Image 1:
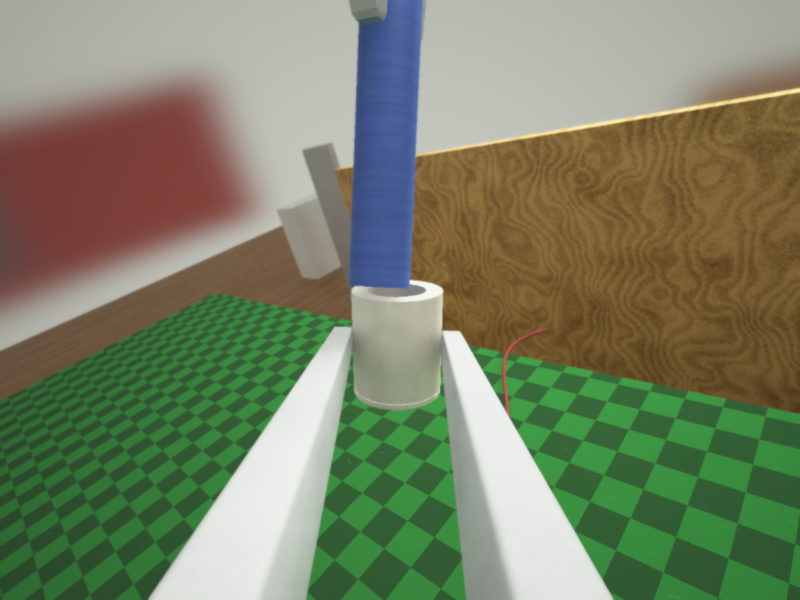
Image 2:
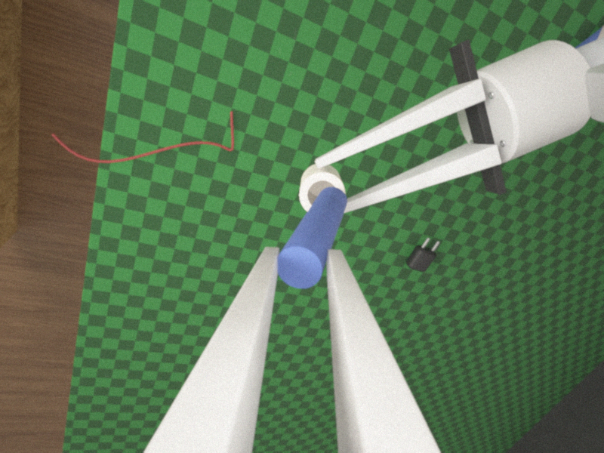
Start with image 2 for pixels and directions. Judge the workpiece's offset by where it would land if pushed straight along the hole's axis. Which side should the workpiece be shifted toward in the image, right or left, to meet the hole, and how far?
Left, 6 mm
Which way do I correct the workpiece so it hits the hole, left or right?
left
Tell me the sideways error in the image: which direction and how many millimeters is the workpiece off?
Right, 6 mm
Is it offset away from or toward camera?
Away
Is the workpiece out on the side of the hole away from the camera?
Yes
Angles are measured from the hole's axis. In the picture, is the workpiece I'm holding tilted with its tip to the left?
No
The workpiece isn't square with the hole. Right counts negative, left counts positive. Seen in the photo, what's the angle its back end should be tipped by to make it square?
-12°
